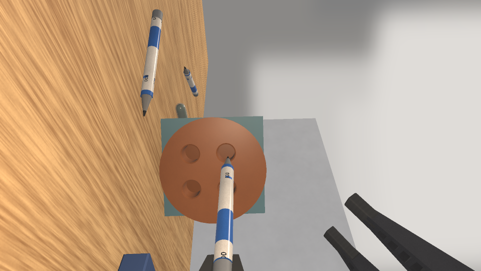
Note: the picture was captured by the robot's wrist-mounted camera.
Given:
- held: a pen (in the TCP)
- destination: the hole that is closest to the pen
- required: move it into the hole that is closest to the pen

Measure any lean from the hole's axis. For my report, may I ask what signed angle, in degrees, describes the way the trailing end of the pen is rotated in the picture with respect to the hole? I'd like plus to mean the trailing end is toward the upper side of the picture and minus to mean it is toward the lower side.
-24°

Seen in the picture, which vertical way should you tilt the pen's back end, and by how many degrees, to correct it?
Up, 24°

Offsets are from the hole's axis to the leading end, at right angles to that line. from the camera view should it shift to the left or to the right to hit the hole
to the left

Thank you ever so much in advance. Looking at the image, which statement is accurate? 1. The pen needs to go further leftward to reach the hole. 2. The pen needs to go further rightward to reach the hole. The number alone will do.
1

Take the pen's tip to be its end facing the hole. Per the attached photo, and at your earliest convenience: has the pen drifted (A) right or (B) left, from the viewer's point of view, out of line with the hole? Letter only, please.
A
